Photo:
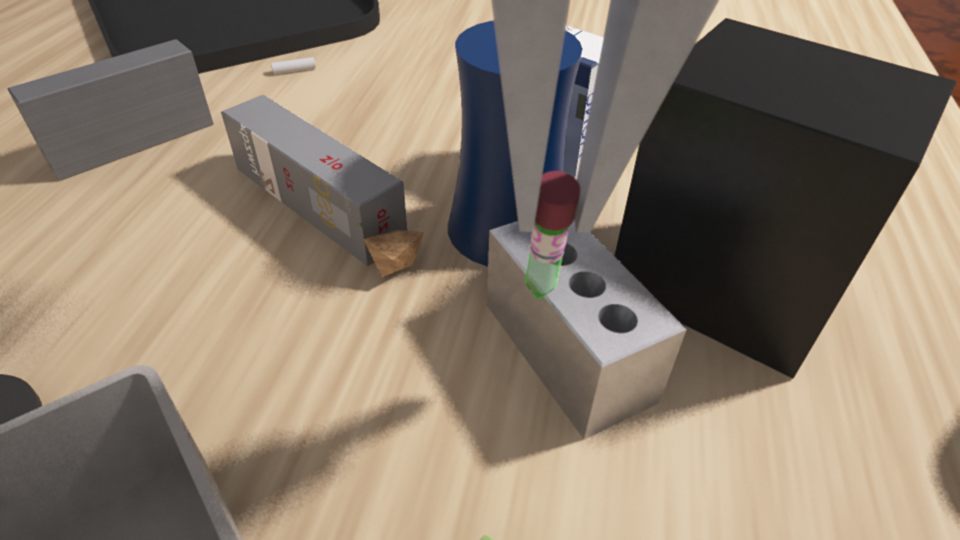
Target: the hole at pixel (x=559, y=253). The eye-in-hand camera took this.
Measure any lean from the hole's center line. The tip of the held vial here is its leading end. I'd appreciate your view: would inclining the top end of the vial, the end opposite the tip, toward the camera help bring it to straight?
No
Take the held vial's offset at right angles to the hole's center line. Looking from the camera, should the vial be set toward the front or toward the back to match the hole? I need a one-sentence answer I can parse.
It should be set toward the back.
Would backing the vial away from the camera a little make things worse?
No
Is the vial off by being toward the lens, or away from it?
Toward the lens, 20.7 mm.
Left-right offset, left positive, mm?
4.6 mm
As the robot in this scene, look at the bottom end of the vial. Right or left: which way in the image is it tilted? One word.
left
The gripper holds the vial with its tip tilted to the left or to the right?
The tip is tilted to the left.
